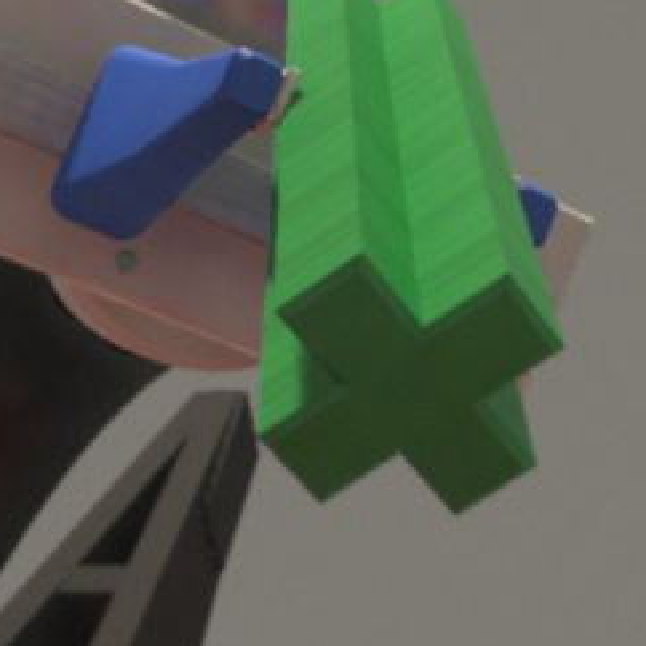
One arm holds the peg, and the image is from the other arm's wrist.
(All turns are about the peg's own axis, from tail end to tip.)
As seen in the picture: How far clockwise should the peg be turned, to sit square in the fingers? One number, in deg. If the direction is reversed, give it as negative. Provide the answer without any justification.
-28
